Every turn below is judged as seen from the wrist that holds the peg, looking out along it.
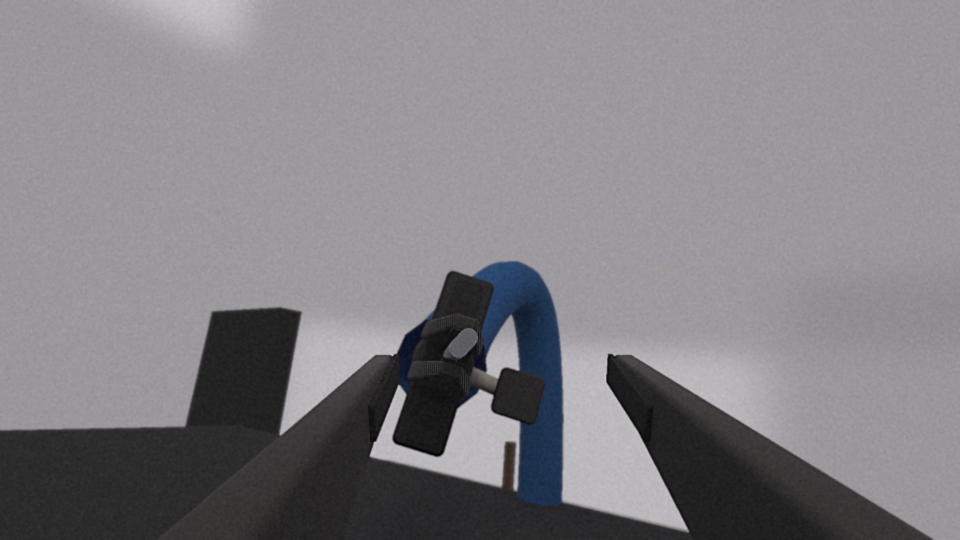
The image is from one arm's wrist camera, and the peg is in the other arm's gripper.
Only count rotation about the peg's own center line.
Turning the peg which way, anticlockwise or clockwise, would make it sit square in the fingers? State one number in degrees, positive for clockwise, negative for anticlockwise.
+26.1
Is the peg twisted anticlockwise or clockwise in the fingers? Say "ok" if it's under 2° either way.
anticlockwise
